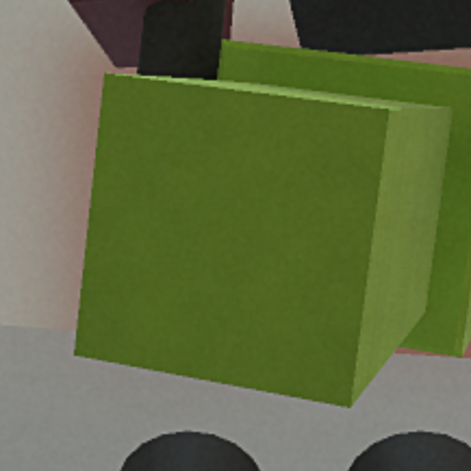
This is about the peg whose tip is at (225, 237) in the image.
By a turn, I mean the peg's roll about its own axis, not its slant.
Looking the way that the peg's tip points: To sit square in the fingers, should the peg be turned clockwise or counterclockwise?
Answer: Clockwise

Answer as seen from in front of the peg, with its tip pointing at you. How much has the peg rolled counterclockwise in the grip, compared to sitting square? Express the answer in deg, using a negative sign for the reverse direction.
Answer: -11
